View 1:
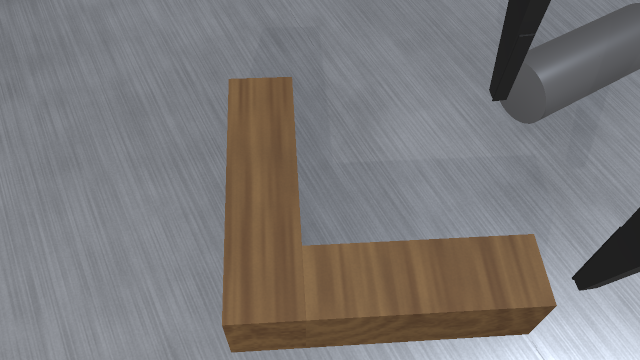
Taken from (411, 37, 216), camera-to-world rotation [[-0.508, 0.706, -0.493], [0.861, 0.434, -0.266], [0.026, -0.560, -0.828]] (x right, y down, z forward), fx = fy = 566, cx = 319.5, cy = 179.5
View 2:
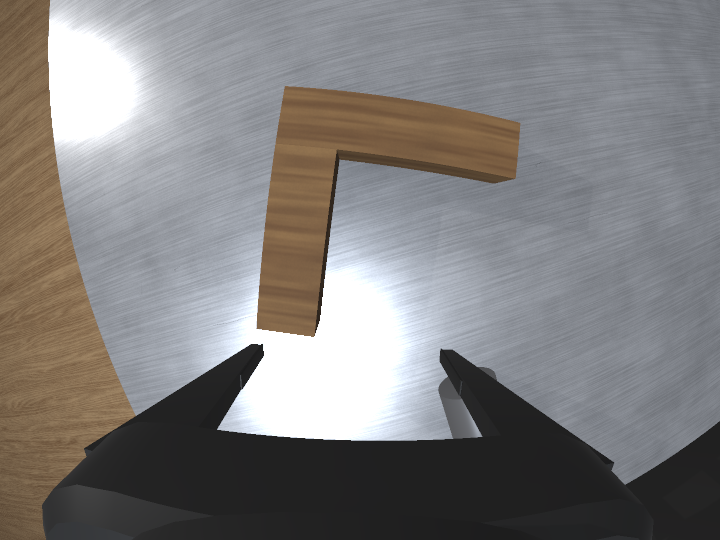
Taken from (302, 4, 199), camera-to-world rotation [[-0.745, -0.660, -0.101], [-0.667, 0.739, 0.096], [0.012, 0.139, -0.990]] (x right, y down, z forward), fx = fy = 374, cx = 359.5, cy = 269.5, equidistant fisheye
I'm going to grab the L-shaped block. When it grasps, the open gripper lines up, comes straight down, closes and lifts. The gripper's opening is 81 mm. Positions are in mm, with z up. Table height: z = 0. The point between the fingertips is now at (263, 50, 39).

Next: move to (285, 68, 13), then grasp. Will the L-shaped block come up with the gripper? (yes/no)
no
